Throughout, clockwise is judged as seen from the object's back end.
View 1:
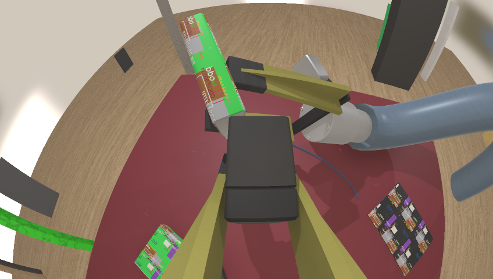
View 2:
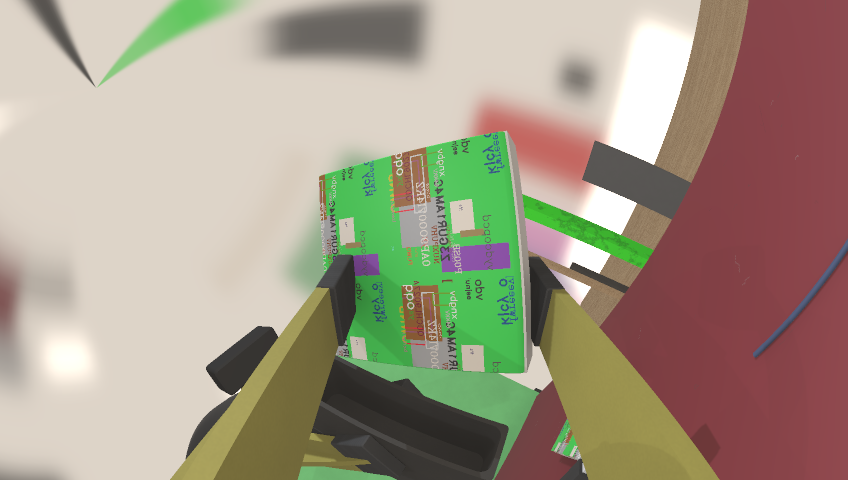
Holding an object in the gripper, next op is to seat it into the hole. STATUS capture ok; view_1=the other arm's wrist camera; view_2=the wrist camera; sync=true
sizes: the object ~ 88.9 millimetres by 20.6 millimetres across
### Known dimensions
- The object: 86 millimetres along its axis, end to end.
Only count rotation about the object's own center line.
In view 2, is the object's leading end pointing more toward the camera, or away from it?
away
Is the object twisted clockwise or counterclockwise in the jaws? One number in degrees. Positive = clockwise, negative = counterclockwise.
26
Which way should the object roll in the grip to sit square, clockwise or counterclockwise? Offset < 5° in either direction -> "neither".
counterclockwise
